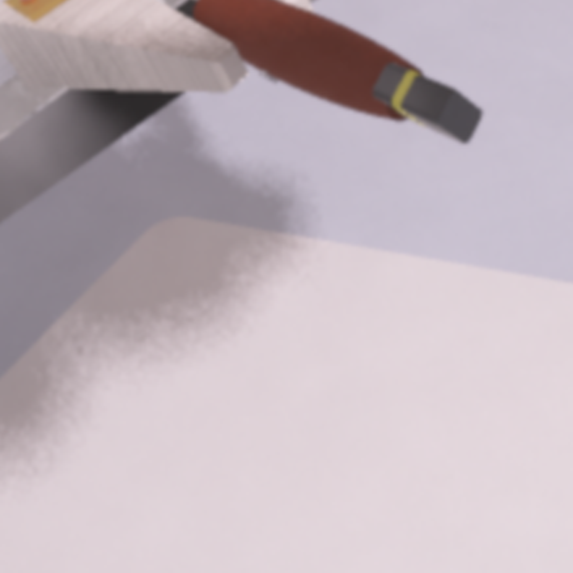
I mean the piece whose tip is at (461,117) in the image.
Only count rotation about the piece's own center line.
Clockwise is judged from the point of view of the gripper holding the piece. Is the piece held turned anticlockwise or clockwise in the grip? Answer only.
Clockwise
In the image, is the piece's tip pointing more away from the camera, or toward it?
Toward
